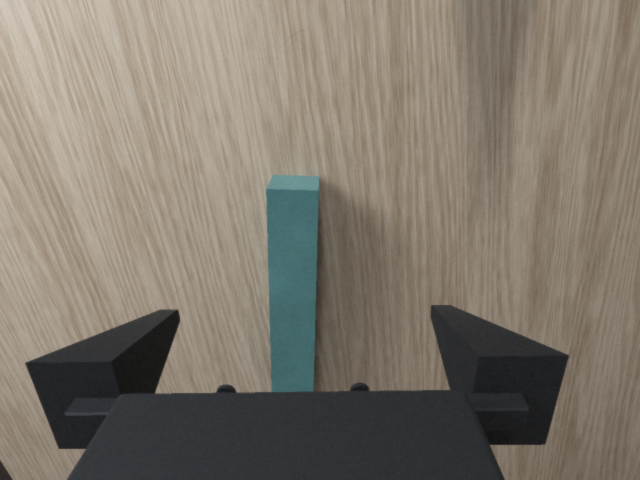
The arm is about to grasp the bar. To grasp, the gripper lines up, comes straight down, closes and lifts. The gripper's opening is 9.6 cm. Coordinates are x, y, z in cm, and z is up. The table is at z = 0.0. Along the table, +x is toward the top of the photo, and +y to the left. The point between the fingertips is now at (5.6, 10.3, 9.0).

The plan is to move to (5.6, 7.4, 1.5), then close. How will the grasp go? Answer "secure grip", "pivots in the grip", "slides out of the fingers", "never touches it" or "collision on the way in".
collision on the way in

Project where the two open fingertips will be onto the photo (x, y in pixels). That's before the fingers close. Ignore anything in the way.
(277, 239) and (452, 235)

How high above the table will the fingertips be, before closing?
1.5 cm

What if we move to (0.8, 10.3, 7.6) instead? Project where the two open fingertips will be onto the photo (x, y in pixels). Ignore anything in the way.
(203, 384) and (411, 382)

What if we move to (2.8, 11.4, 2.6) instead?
(204, 292) and (377, 289)

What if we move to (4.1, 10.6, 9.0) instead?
(178, 346) and (420, 342)

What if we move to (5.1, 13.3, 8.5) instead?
(110, 317) and (350, 313)

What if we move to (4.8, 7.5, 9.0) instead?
(253, 332) and (501, 328)

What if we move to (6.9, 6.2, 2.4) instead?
(297, 222) and (483, 218)

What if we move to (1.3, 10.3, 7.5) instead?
(202, 375) and (412, 372)
